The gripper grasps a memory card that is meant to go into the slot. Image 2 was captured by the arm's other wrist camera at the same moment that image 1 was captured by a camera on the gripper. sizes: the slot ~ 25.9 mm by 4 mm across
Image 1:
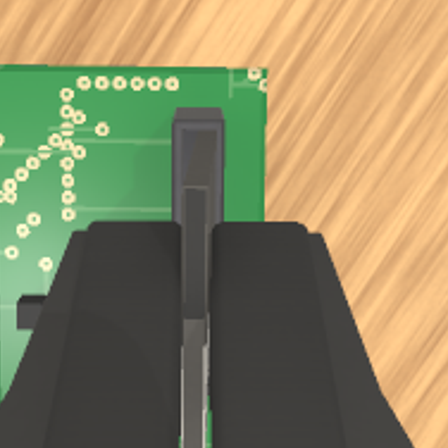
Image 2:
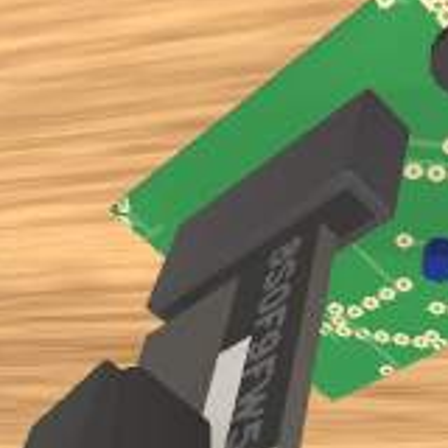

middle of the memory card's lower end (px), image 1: (206, 228)
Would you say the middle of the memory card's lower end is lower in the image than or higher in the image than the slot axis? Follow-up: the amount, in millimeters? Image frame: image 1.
1.3 mm higher
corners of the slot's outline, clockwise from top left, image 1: (182, 129), (215, 129), (212, 333), (180, 332)
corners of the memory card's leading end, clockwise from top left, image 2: (147, 334), (321, 220), (337, 234), (162, 345)
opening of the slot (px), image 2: (259, 267)
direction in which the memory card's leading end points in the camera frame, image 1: [0.02, -0.17, 0.99]
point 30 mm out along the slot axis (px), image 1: (196, 317)
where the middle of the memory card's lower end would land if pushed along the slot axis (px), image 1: (206, 222)
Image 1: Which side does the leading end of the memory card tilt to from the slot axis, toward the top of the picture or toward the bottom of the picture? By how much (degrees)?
0.6° up
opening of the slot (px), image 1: (197, 233)
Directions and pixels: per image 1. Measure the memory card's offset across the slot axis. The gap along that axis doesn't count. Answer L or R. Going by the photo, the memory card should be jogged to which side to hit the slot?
L
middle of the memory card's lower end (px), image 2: (235, 288)
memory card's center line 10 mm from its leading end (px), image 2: (214, 365)
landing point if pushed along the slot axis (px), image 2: (242, 267)
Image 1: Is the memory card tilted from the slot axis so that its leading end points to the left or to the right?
right
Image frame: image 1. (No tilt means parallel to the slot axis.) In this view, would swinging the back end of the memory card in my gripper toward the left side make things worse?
Yes
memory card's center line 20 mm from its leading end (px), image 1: (199, 281)
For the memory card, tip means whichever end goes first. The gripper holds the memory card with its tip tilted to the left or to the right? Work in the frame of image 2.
The tip is tilted to the left.
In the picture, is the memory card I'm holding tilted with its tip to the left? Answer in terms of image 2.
Yes
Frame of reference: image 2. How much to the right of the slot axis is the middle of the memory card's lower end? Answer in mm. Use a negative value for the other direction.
-1.6
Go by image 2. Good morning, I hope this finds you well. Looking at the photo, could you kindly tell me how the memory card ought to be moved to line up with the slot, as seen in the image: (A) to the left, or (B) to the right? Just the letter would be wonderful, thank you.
B
